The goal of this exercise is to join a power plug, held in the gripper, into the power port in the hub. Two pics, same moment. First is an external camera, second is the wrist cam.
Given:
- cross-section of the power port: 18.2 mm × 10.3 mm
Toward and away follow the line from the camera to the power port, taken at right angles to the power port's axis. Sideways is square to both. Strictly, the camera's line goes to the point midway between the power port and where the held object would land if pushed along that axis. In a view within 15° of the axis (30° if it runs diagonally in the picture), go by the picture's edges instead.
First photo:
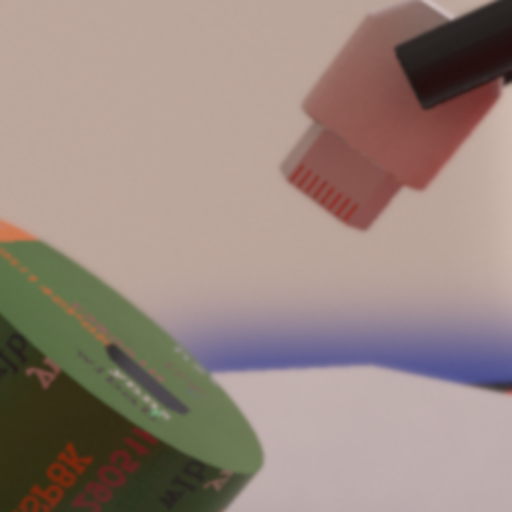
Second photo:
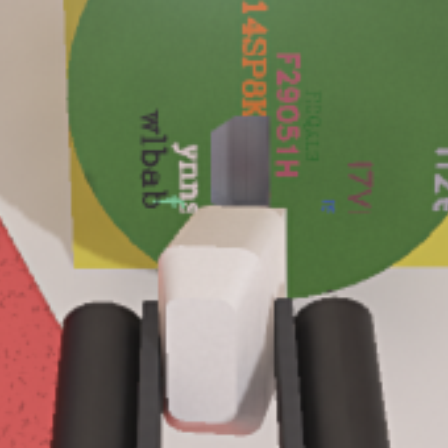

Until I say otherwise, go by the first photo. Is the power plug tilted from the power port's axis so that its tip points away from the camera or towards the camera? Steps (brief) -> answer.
If it were straight, the power plug would be seen about 87° from end-on
It's seen about 76° from end-on
Its tail end leans 87 - 76 = 11° towards the camera, so its tip points away from the camera
Answer: Away

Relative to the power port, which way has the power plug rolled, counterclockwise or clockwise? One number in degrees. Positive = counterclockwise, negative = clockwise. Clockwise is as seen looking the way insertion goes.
1

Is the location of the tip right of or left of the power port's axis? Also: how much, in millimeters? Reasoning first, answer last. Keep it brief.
Tip at (321, 199), power port at (144, 379)
Gap along the axis ≈ 43.8 mm
Pushed straight in, it lands at (162, 393)
Its miss has a component of 22.5 px right
Scale that way ≈ 5.85 px/mm
Offset = 22.5 / 5.85 = 3.8 mm
Answer: Right, 3.8 mm

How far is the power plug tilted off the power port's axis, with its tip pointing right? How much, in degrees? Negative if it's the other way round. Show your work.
Tip at (321, 199)
20 mm back along its center line: (396, 104)
If it were straight, that would be at (399, 104)
The difference has a component of 3.2 px left
At about 6.31 px/mm, that's 3.2 / 6.31 = 0.5 mm
Its tail end leans asin(0.5 / 20) = 1° that way, so its tip points right
Answer: 1
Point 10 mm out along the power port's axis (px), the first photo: (179, 336)
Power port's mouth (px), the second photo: (240, 167)
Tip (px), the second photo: (252, 266)
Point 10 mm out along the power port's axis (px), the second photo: (242, 181)
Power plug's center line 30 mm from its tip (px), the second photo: (211, 342)
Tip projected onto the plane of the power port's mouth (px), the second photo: (244, 188)
